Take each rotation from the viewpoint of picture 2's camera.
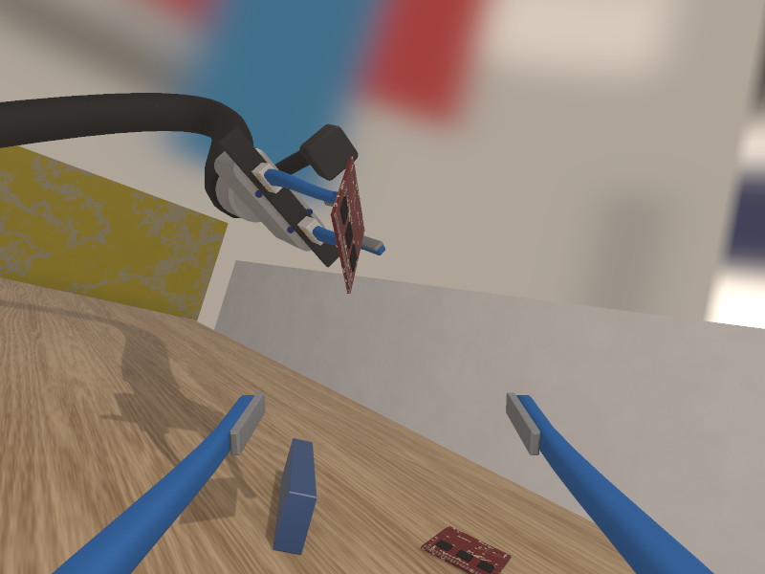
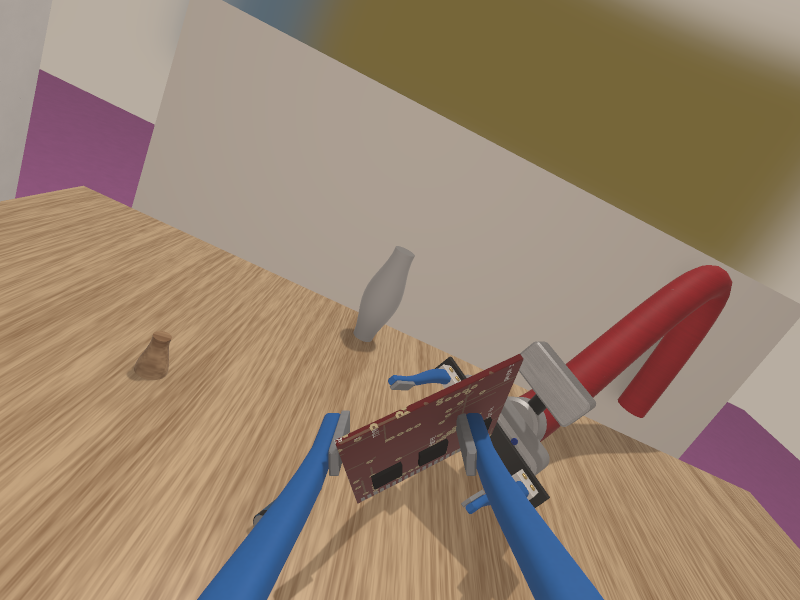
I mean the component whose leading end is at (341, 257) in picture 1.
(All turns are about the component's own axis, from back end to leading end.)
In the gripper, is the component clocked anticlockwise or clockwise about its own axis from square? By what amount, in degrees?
26 degrees anticlockwise
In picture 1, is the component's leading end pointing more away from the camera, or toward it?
toward
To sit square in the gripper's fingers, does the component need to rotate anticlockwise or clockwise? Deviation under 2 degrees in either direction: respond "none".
clockwise
